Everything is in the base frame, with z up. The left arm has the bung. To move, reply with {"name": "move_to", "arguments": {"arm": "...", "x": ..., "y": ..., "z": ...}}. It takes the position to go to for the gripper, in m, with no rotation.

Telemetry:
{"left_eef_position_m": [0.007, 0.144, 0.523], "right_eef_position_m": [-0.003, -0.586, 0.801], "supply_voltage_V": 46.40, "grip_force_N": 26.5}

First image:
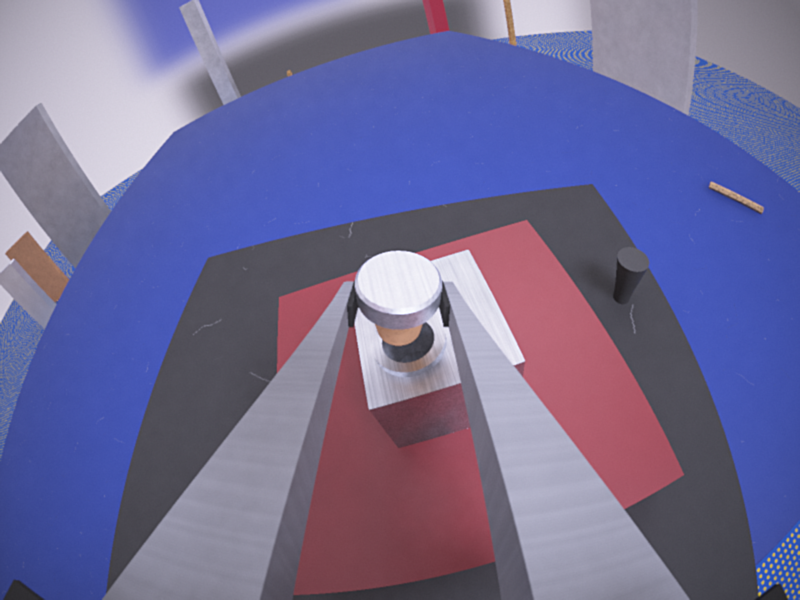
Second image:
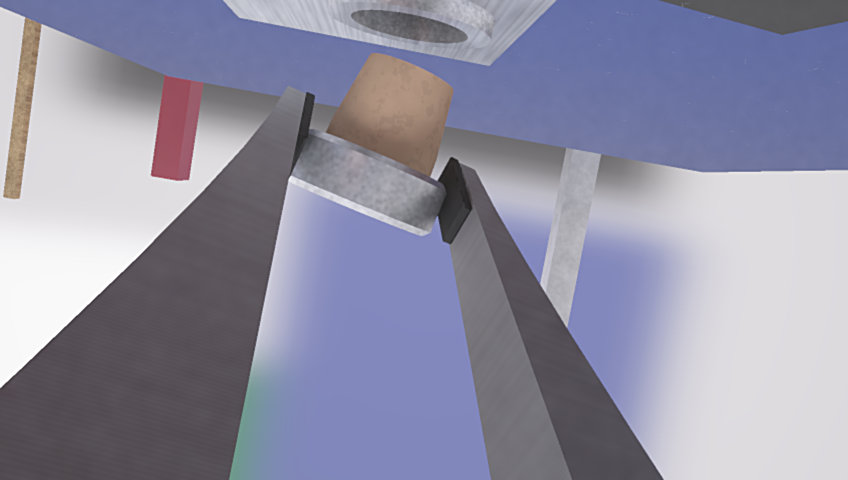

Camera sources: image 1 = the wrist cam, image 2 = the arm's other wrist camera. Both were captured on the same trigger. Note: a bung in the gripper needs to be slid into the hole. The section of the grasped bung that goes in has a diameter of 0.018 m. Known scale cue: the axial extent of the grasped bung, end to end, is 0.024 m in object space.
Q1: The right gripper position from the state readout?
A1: [-0.003, -0.586, 0.801]
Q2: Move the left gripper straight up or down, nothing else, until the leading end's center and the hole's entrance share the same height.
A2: {"name": "move_to", "arguments": {"arm": "left", "x": 0.007, "y": 0.144, "z": 0.516}}
